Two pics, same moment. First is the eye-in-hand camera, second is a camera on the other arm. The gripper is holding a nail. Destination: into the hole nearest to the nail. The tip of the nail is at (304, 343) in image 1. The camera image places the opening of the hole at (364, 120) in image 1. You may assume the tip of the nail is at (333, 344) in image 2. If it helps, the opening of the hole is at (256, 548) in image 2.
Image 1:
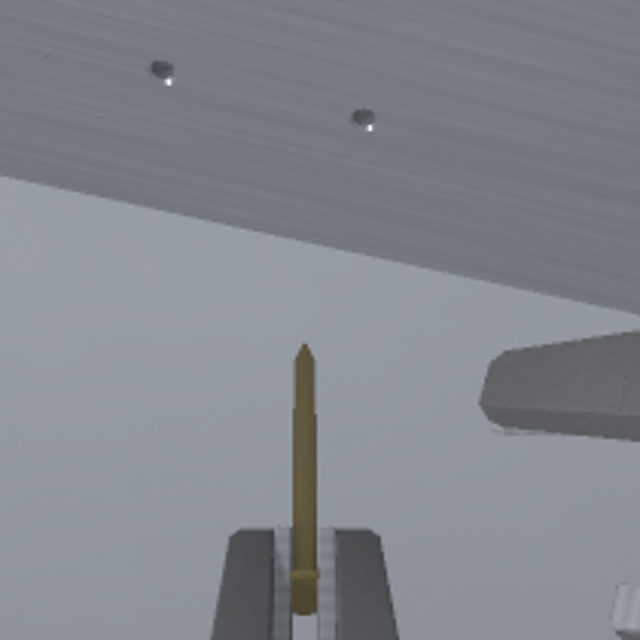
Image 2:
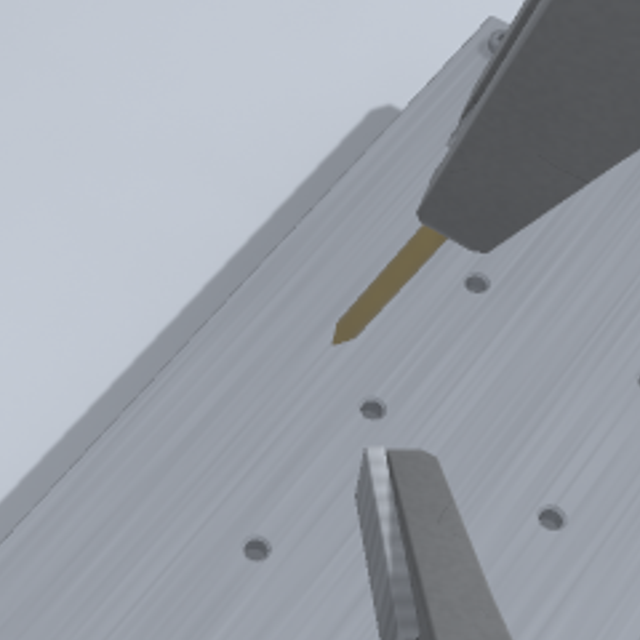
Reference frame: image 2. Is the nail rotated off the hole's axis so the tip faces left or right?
Left
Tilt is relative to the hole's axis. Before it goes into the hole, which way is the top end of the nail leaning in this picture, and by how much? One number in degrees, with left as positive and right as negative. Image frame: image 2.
-15°
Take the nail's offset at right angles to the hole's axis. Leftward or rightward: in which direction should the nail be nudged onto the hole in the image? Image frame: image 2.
Leftward
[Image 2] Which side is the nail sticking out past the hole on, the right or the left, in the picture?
right
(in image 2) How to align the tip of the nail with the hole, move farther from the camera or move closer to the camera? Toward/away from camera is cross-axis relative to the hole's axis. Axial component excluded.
Closer
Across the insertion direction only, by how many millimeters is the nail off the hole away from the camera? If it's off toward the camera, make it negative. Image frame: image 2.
+4.4 mm
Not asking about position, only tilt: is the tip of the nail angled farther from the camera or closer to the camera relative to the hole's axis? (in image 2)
Farther
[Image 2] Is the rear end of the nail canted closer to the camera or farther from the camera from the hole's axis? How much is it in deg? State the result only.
8 degrees closer
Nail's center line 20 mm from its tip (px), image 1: (304, 452)
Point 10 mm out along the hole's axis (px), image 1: (359, 174)
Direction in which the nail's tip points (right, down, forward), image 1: [0.00, -0.73, 0.68]
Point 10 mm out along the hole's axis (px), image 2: (264, 510)
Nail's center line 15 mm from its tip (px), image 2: (390, 281)
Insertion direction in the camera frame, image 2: [0.00, 0.50, 0.87]
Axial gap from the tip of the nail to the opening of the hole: 40.5 mm
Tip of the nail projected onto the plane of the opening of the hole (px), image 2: (287, 526)
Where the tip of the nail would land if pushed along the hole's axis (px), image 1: (329, 103)
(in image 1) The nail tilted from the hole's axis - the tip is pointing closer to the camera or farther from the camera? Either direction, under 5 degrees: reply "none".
Farther
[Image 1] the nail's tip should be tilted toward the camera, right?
yes
